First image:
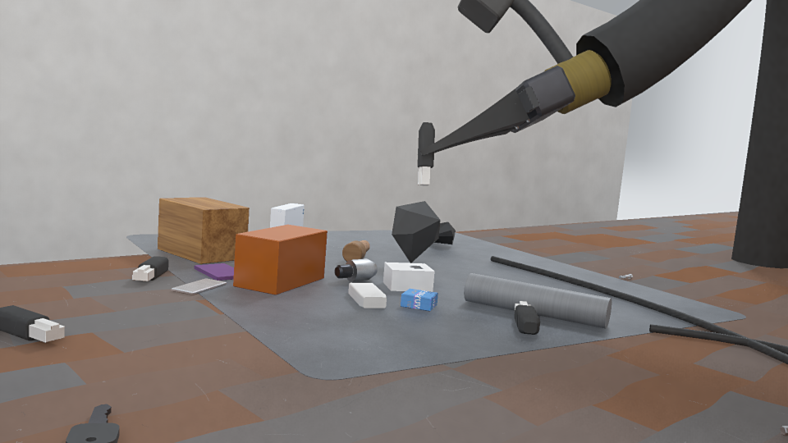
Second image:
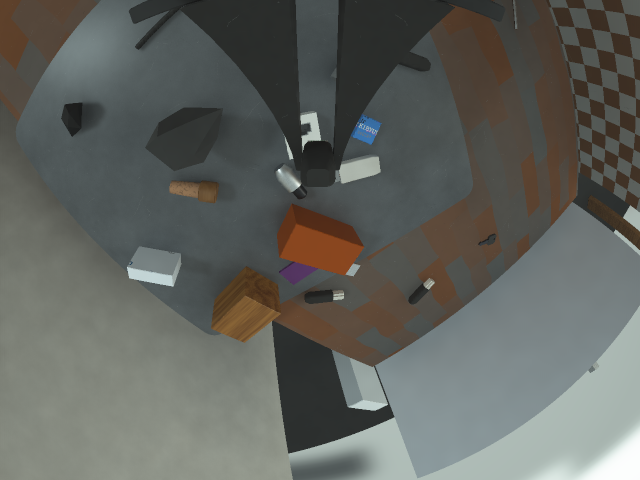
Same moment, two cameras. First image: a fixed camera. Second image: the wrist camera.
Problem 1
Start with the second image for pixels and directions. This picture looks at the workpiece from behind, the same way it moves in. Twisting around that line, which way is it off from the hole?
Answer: Clockwise.
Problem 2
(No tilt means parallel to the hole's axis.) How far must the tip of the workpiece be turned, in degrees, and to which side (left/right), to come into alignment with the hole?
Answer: 11 degrees, left
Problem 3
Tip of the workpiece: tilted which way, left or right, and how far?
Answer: 11° to the right
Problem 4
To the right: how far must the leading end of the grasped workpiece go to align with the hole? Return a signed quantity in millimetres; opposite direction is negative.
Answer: 0.9
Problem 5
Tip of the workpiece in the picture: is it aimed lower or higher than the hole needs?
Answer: higher
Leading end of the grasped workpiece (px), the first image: [424, 185]
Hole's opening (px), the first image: [417, 267]
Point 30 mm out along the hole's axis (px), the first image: [420, 232]
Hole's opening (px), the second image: [303, 128]
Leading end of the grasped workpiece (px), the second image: [317, 145]
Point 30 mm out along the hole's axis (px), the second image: [308, 134]
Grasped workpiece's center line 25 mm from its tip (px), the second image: [317, 158]
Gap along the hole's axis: 70.1 mm
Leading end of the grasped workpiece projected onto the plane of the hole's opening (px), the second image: [302, 128]
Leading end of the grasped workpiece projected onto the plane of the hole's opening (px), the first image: [417, 267]
